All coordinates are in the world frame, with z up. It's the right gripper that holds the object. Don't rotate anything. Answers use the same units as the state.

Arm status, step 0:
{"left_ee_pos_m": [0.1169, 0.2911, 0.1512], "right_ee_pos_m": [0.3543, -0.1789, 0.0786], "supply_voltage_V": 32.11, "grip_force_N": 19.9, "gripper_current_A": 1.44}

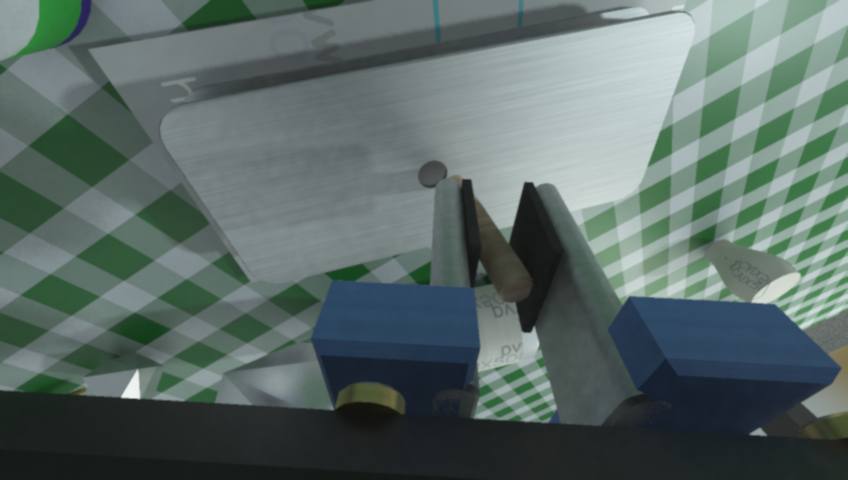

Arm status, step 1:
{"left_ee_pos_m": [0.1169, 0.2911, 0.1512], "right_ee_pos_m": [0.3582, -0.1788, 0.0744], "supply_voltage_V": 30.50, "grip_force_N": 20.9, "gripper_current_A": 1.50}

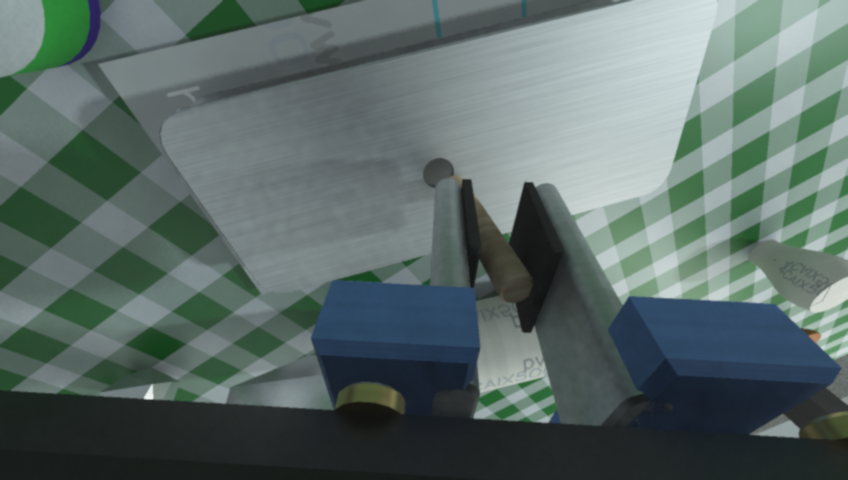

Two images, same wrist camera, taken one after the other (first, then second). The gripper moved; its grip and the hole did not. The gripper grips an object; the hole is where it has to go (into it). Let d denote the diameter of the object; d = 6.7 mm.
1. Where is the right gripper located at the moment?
[0.3582, -0.1788, 0.0744]
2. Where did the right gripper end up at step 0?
[0.3543, -0.1789, 0.0786]
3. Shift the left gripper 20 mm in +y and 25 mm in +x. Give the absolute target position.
[0.1419, 0.3111, 0.1512]
